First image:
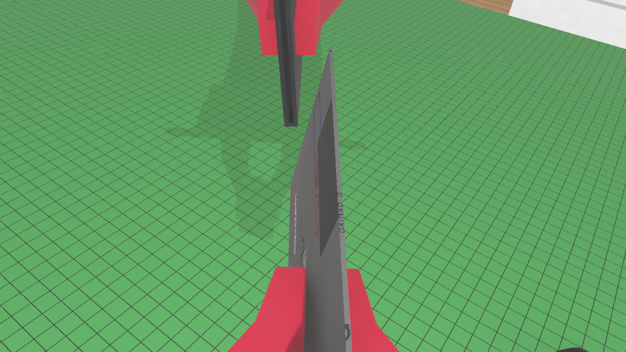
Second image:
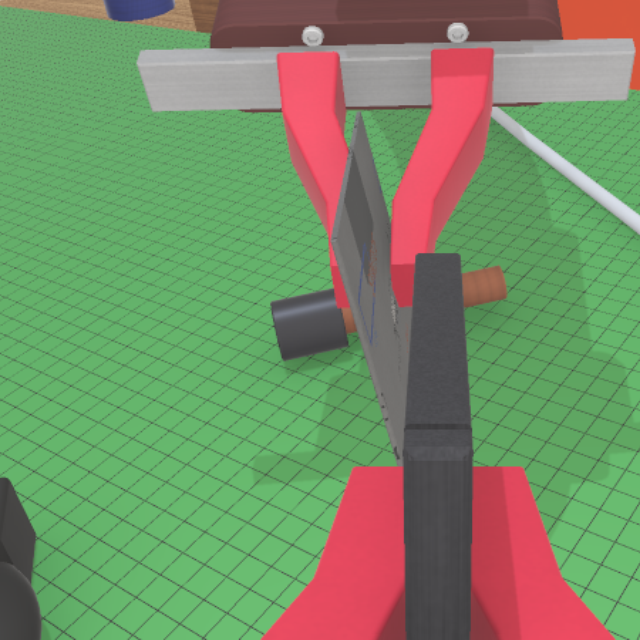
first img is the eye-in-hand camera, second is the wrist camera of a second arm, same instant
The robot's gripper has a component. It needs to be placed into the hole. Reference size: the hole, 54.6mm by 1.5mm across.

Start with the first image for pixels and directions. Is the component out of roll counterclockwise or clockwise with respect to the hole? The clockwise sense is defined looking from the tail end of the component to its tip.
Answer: clockwise
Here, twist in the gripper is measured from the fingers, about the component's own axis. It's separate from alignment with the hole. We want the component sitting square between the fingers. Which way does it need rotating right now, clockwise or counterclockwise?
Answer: It needs rotating counterclockwise, by 12°.
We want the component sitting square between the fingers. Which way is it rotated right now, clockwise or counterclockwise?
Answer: Right now it's rotated clockwise, by 12°.
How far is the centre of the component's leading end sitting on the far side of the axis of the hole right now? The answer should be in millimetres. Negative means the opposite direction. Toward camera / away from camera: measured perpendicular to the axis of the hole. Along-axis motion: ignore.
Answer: 3.9
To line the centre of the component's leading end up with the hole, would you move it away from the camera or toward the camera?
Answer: toward
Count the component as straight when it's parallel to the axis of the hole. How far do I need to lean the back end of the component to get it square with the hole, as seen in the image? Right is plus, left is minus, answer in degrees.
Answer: -2°
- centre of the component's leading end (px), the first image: (308, 127)
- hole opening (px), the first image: (286, 60)
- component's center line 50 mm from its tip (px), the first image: (309, 286)
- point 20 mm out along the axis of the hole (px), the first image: (281, 101)
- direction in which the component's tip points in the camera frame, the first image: [-0.01, -0.76, 0.64]
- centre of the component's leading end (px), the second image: (384, 411)
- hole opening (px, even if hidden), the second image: (438, 484)
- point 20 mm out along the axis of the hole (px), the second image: (438, 401)
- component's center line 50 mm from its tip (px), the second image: (387, 283)
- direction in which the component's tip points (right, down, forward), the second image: [0.04, 0.37, -0.93]
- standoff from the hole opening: 25.6 mm
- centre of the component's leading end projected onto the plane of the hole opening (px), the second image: (372, 518)
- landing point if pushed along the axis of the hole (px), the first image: (311, 72)
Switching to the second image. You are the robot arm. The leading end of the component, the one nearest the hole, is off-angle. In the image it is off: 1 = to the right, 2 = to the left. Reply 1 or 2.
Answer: 1
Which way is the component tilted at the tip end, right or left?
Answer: Right
